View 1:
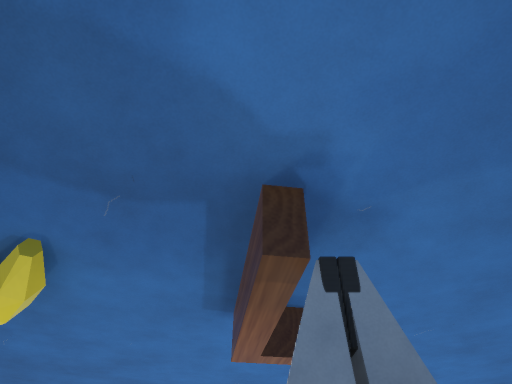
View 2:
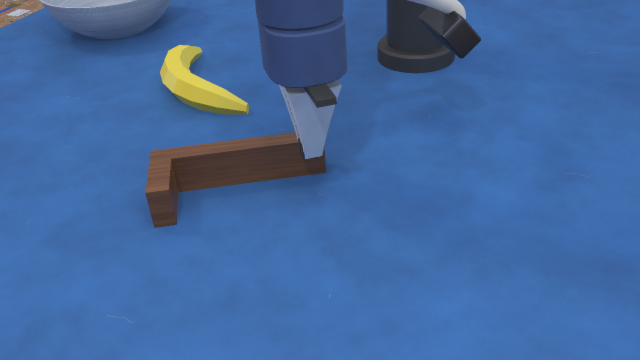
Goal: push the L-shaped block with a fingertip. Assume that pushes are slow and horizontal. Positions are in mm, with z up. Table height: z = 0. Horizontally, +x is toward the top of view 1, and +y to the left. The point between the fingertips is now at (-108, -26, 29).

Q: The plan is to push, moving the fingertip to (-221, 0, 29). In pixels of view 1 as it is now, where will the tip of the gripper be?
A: (263, 348)

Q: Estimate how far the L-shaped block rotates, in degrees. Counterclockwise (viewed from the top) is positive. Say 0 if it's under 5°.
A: 0

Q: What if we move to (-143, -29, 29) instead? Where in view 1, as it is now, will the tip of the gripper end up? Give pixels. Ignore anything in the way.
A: (326, 300)

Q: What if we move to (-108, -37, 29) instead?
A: (359, 266)

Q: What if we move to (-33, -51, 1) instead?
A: (447, 57)

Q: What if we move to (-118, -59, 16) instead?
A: (398, 251)

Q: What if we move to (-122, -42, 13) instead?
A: (356, 250)

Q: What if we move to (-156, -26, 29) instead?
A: (317, 311)

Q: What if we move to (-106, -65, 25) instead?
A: (426, 255)
